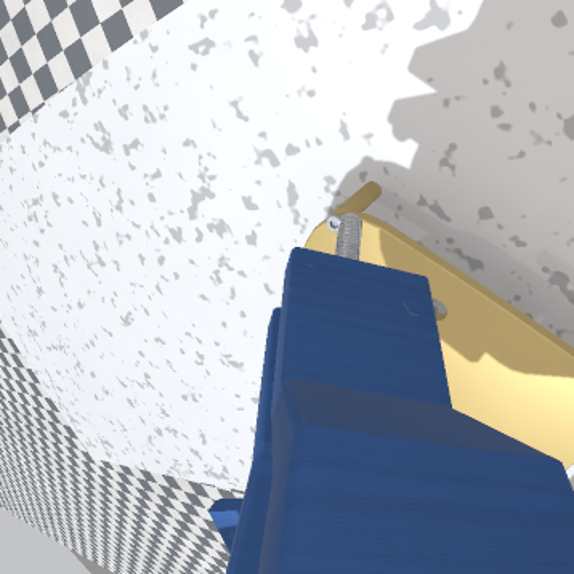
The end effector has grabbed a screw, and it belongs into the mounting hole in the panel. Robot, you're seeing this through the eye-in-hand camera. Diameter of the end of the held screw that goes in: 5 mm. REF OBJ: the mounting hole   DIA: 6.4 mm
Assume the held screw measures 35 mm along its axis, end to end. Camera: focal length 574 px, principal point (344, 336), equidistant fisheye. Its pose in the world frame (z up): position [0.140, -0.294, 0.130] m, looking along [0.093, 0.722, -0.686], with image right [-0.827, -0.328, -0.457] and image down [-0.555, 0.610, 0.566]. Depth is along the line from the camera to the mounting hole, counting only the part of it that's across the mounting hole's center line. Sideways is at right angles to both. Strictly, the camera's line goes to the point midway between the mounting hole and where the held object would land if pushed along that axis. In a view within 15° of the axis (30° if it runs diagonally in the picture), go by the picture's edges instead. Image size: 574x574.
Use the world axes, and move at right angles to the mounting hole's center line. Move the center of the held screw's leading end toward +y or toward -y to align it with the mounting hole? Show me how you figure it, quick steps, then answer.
Move to the right ≈ 27.7 mm, along [-0.99, 0.14, 0.00]
Move away from the viewer ≈ 12.5 mm, along [0.14, 0.99, 0.00]
y: 27.7 × 0.14 + 12.5 × 0.99 = 16.3 mm
Answer: +y
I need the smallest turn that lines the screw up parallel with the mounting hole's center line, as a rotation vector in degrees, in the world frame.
[-5, 23, 0]
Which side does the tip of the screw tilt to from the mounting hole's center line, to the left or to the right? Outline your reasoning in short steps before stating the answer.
Tip at (351, 221)
10 mm back along its center line: (347, 247)
If it were straight, that would be at (328, 242)
The difference has a component of 18.1 px to the right
At about 4.91 px/mm, that's 18.1 / 4.91 = 3.7 mm
Its tail end leans asin(3.7 / 10) = 22° that way, so its tip points to the left
Answer: left
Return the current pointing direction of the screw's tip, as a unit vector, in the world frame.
[0.39, 0.09, -0.92]
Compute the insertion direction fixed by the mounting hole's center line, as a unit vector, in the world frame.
[0.00, 0.00, -1.00]
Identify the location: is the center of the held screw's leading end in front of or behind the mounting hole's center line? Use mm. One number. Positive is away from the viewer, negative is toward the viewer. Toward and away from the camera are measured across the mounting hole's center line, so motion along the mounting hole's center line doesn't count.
-12.5
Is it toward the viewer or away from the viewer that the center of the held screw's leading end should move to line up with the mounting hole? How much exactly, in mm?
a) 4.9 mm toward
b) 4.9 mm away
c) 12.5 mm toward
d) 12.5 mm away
d
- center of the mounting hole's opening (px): (435, 309)
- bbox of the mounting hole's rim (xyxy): [423, 298, 447, 320]
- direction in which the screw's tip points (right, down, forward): [0.07, -0.68, 0.73]
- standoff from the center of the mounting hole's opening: 10.3 mm
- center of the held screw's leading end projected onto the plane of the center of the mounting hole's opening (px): (371, 203)
